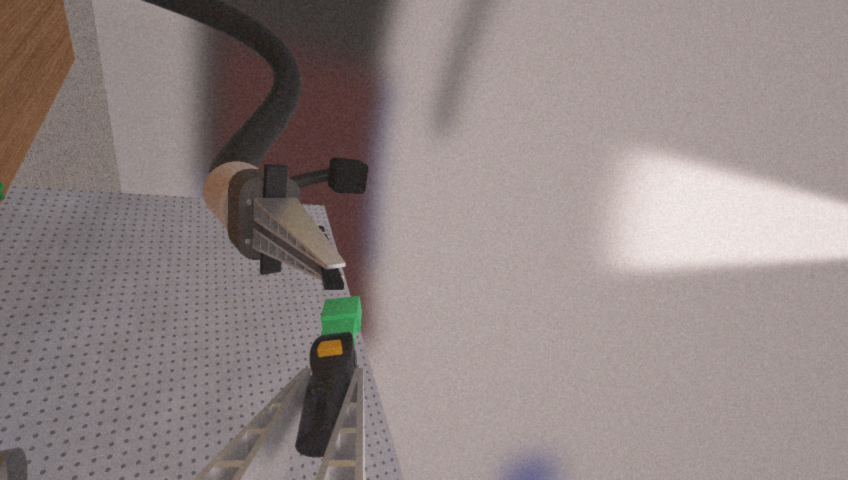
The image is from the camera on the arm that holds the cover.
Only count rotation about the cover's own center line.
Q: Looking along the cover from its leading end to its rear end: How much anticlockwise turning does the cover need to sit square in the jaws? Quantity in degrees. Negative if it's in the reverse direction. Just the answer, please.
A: 4
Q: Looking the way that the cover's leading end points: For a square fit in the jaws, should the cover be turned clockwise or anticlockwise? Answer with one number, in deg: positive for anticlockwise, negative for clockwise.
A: -4
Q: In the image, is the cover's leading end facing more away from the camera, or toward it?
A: away
